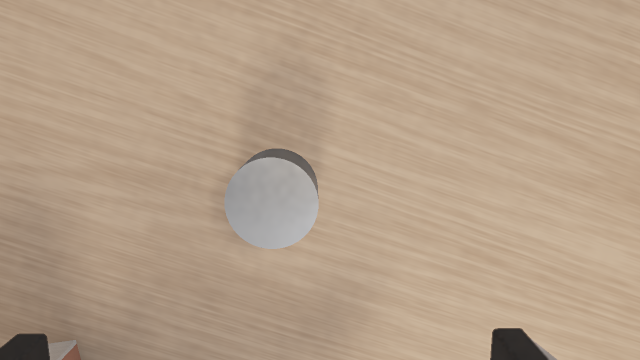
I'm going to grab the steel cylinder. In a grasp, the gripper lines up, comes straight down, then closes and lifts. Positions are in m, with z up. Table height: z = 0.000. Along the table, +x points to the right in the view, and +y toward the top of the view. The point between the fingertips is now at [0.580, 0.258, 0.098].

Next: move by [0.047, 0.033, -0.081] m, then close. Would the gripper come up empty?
Yes

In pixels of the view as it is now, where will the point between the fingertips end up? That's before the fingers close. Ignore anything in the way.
[409, 162]
